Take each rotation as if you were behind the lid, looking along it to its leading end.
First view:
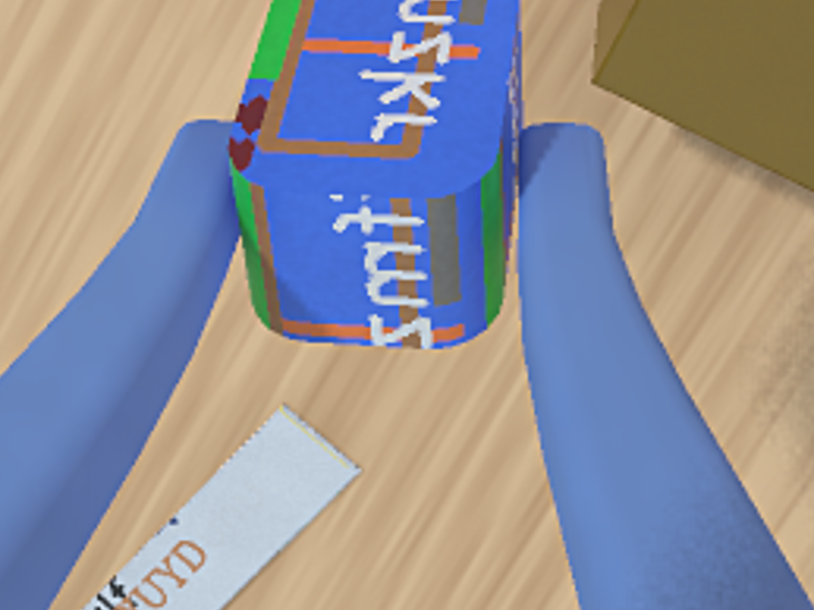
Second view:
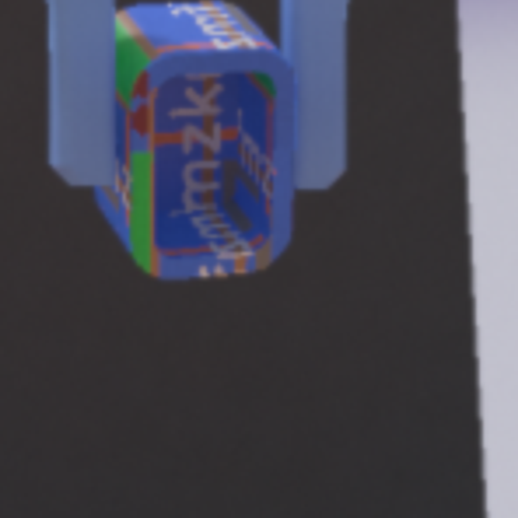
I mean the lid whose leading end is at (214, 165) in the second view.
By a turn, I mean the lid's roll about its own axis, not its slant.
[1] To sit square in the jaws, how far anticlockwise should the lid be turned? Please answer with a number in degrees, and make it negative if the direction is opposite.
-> 5

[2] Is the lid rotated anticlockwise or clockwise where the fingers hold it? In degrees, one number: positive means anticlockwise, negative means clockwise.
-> -5

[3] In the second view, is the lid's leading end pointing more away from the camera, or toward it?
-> Toward
